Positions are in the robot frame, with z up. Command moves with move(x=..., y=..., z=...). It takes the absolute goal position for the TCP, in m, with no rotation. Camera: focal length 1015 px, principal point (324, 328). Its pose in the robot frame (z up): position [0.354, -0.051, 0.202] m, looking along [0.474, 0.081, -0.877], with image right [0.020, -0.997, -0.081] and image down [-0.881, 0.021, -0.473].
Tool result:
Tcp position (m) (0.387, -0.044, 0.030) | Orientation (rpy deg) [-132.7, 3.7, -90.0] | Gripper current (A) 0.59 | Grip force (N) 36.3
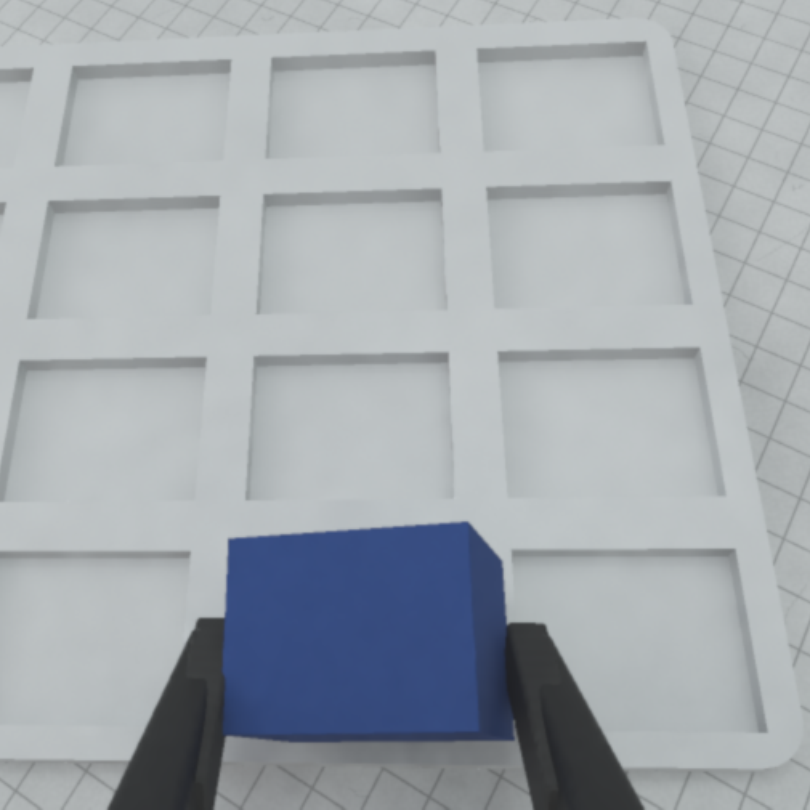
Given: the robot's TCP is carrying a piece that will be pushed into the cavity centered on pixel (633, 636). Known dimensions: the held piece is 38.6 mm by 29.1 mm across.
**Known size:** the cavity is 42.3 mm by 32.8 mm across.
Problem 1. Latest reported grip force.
36.3 N

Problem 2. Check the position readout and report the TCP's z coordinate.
0.030
